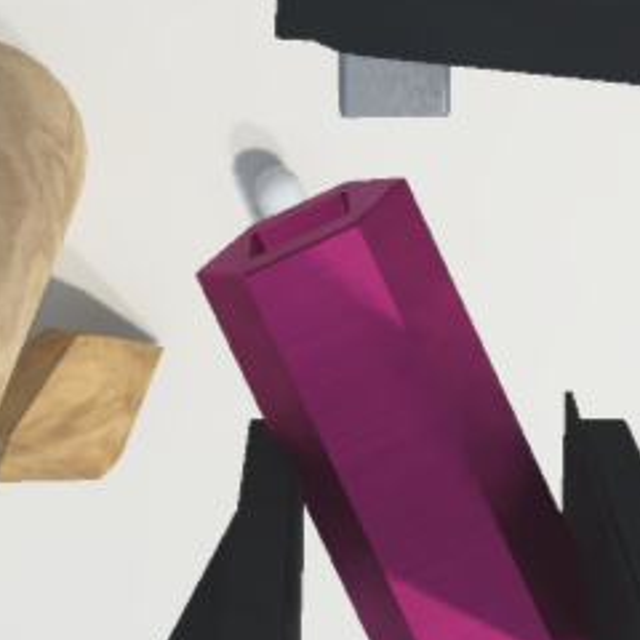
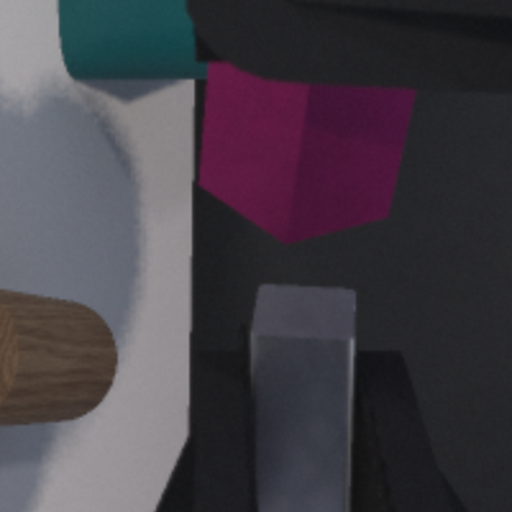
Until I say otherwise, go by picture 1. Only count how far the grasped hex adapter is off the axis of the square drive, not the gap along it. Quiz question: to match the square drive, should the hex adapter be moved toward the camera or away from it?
Toward it
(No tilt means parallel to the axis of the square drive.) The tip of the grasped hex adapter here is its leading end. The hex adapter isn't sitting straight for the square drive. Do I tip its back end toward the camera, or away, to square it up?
Away
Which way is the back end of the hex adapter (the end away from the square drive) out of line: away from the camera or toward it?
Toward it
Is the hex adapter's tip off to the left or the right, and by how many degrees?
The left, 24.5°
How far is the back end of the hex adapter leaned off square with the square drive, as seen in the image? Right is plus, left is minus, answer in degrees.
24.5°
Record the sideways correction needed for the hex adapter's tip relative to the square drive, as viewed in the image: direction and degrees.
Right, 24.5°
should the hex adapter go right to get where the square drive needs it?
yes
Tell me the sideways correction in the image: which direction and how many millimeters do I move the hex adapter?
Right, 8.4 mm
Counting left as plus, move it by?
-8.4 mm
